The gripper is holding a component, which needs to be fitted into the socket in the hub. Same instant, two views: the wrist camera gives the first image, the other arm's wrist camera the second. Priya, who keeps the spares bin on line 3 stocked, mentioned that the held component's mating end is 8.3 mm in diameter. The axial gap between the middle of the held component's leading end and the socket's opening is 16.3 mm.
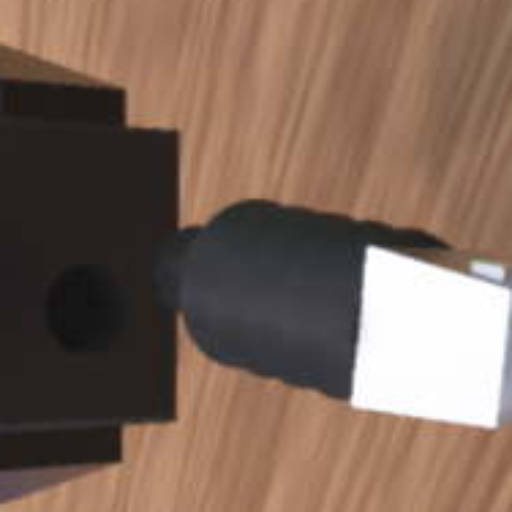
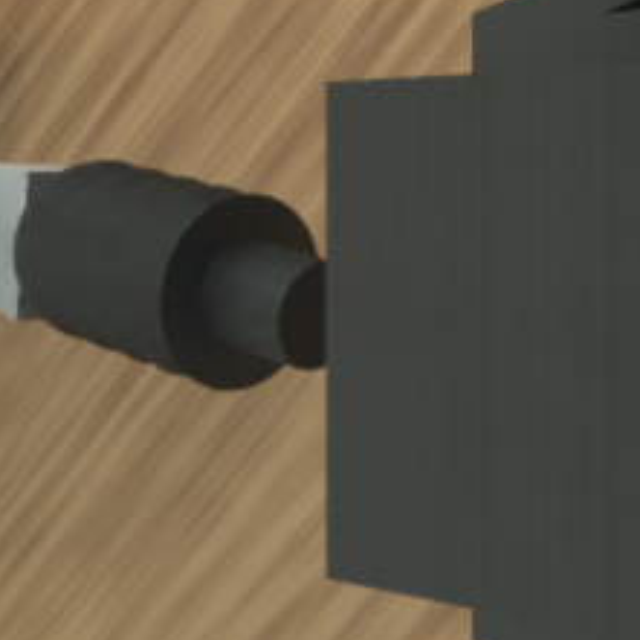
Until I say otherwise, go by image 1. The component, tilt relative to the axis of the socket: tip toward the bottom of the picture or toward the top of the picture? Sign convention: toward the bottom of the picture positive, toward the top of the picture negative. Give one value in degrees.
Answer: -8
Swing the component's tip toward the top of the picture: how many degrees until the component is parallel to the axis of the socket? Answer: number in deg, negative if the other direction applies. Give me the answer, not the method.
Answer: -8
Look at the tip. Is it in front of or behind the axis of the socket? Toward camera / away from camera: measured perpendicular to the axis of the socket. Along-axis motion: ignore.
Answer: Behind
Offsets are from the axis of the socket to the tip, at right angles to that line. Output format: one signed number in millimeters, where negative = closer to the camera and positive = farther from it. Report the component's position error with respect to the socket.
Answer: 1.2
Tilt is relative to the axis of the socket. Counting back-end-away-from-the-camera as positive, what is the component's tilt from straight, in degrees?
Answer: 4 degrees
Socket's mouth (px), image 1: (88, 309)
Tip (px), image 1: (190, 268)
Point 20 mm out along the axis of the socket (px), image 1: (200, 313)
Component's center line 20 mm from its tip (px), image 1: (328, 303)
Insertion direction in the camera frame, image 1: [-0.70, 0.00, 0.71]
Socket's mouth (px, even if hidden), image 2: (474, 267)
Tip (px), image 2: (320, 316)
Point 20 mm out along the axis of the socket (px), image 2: (273, 260)
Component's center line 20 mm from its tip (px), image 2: (162, 268)
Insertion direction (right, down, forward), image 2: [0.72, 0.00, -0.70]
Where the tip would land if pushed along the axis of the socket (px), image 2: (486, 327)
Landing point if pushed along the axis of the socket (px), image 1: (100, 268)
